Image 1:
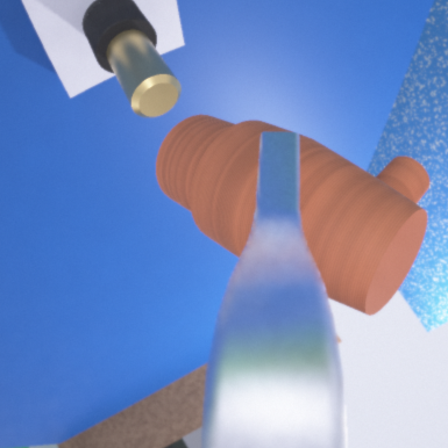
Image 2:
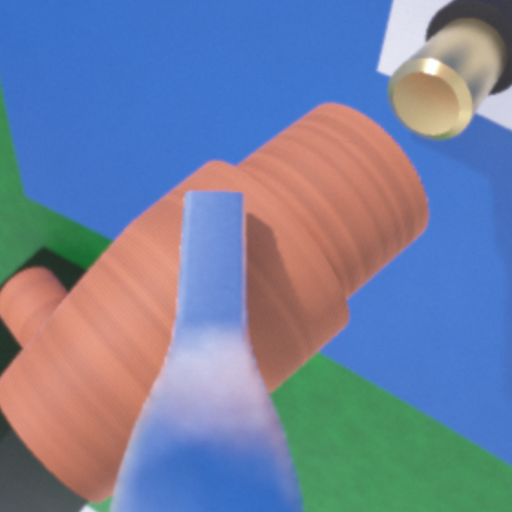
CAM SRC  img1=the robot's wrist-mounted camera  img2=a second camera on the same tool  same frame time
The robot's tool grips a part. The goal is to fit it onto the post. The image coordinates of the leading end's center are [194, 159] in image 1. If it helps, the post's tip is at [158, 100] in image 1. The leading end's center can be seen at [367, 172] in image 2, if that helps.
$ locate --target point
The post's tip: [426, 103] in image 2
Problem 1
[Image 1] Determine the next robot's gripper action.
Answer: Tilt the part's rear end 20° left and 16° away from the camera, pivoting on its leading end. Then push it straight on.
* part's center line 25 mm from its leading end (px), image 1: [257, 189]
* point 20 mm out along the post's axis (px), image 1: [181, 138]
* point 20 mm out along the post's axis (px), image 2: [388, 146]
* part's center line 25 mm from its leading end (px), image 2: [246, 269]
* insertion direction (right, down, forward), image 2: [0.54, -0.71, 0.45]
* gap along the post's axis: 2.93 cm
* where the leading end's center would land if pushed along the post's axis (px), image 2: [425, 104]
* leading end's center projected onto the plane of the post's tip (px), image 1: [158, 99]
